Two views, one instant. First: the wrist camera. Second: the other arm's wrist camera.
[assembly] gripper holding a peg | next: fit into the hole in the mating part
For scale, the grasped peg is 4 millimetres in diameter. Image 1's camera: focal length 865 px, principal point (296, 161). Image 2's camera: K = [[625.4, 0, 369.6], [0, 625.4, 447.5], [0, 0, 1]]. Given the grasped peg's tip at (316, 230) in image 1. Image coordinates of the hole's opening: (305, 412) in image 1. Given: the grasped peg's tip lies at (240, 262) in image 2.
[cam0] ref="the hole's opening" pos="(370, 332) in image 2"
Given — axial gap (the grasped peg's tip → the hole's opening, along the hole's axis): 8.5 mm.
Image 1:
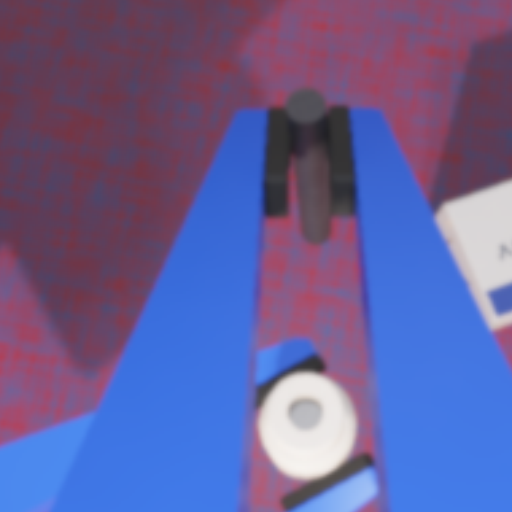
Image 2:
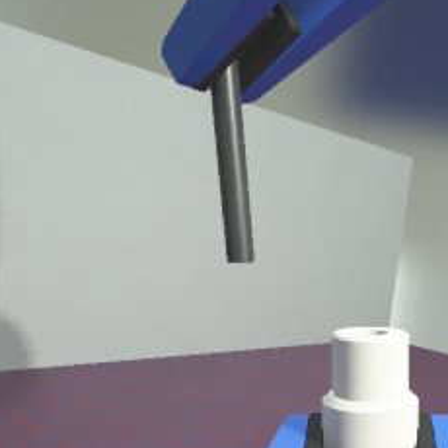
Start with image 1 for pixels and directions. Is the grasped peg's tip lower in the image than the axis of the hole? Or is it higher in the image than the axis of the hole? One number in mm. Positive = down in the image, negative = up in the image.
-22.3
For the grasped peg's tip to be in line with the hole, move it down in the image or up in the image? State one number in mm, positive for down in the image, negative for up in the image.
22.3
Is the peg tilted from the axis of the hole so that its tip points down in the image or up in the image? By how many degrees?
Down, 1°
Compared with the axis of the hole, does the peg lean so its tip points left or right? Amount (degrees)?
0°
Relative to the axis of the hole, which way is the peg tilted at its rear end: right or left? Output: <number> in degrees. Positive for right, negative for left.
0
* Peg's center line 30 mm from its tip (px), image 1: (307, 123)
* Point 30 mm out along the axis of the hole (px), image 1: (295, 366)
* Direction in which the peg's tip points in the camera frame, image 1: [0.05, 0.44, 0.90]
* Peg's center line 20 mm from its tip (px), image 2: (227, 111)
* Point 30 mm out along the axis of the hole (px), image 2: (370, 81)
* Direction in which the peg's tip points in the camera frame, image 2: [0.03, 0.94, 0.33]
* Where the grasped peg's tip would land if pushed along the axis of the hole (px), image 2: (244, 320)
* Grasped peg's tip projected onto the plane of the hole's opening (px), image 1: (317, 251)
